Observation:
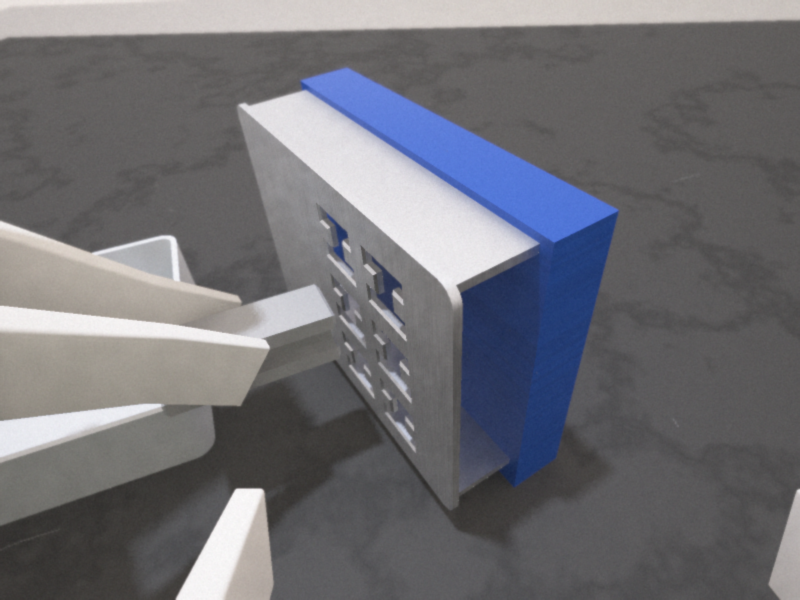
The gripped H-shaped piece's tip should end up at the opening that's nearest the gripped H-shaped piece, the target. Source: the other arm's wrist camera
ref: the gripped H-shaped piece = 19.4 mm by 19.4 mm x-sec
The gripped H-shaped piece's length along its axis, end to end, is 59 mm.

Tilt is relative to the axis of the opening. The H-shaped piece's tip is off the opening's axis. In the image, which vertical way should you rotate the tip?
Up
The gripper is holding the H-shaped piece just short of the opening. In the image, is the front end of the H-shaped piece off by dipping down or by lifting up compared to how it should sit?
down
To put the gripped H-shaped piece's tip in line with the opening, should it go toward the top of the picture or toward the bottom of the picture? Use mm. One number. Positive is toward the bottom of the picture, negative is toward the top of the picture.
-0.1
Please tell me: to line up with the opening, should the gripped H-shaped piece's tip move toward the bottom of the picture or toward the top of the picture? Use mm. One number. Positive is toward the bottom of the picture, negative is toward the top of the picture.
-0.1
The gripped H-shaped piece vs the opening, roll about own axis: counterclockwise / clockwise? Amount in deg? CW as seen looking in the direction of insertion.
3° counterclockwise
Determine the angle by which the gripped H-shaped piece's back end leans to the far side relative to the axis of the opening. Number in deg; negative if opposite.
4
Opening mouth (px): (348, 311)
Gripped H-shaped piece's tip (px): (329, 320)
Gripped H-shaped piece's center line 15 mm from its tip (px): (288, 333)
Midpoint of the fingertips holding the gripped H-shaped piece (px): (238, 348)
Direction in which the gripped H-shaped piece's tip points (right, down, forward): [0.91, -0.29, 0.30]
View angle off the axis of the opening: 74°
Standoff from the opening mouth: 7.4 mm
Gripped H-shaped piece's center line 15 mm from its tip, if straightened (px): (290, 338)
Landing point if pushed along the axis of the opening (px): (348, 311)
